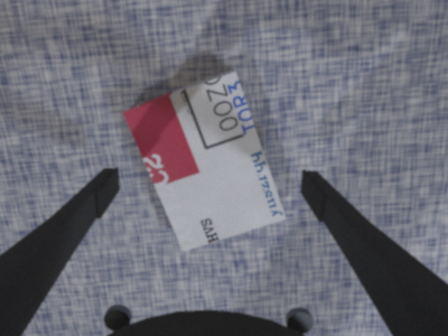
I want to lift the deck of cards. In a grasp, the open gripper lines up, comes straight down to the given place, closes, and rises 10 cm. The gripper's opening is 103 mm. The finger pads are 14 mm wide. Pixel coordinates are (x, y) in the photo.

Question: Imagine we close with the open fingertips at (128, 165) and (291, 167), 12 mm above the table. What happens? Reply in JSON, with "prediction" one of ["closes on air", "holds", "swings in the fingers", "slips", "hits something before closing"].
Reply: {"prediction": "holds"}
